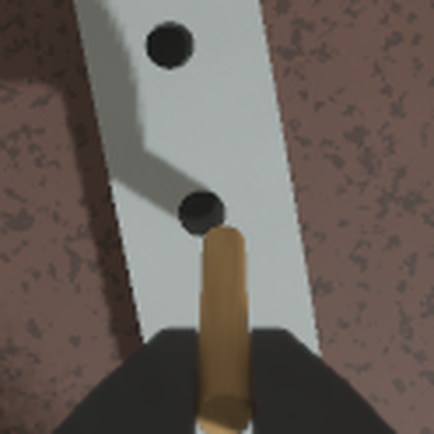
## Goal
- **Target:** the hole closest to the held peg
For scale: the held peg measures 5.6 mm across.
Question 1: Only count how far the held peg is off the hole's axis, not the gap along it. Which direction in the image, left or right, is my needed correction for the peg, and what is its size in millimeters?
Left, 2 mm
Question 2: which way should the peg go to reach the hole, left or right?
left
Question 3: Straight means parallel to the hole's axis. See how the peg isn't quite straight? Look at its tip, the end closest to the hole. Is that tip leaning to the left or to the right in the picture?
Right
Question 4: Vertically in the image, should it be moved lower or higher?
Higher
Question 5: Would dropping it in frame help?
No
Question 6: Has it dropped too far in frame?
Yes
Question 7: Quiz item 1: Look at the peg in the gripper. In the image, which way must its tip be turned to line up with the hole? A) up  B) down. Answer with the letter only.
B
